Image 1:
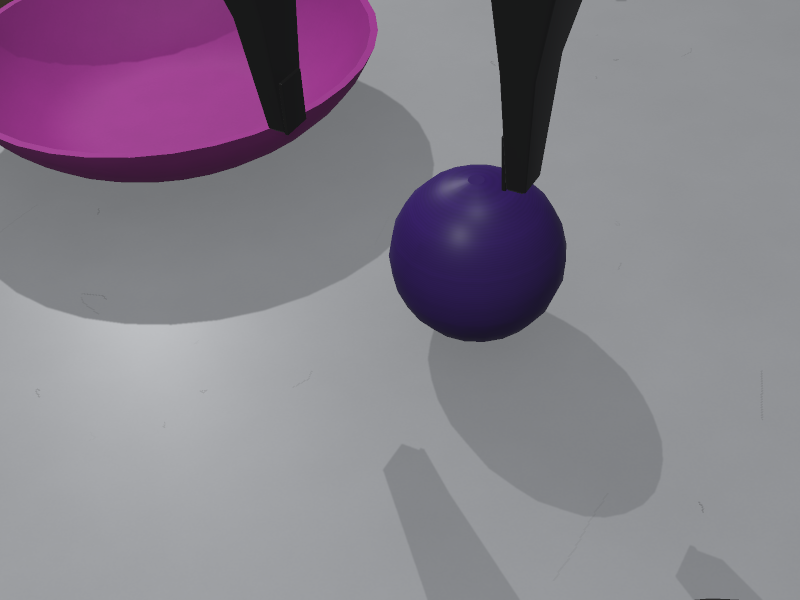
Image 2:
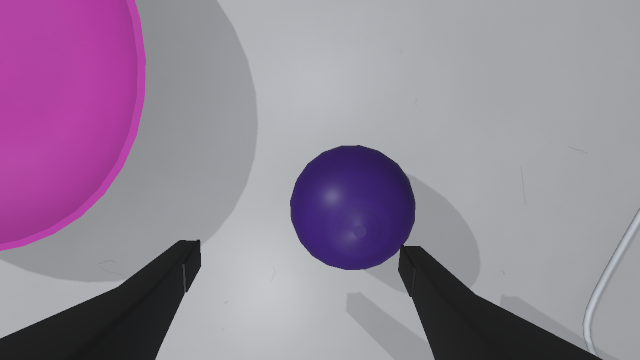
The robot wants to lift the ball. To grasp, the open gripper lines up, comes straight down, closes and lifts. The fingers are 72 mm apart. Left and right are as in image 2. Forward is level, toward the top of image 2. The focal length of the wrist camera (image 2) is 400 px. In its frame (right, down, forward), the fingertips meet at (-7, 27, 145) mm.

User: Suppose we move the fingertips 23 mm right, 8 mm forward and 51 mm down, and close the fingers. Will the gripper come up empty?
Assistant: No
